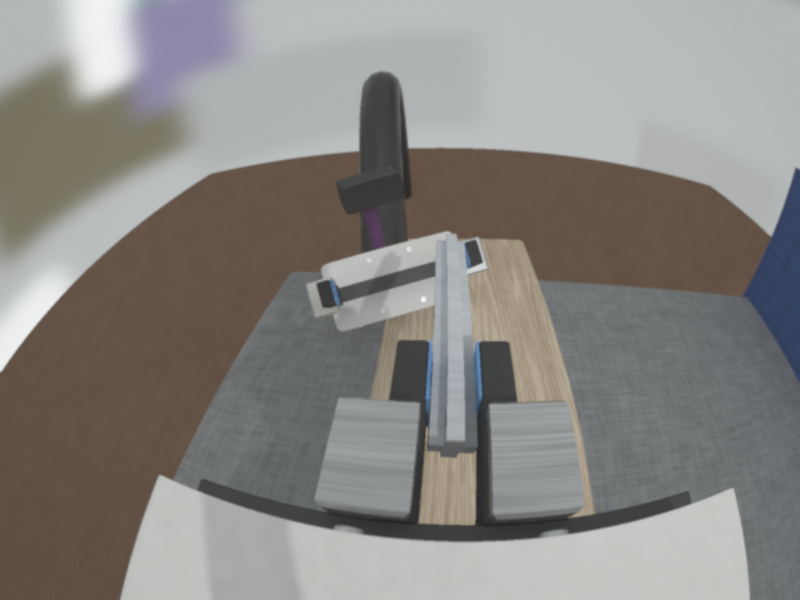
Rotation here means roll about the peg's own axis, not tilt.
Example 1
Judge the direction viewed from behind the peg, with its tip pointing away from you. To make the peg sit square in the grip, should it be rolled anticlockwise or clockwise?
anticlockwise
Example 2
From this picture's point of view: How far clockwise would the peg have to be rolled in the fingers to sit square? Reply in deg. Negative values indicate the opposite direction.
-6
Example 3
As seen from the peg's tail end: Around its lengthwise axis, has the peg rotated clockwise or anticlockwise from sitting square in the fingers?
clockwise
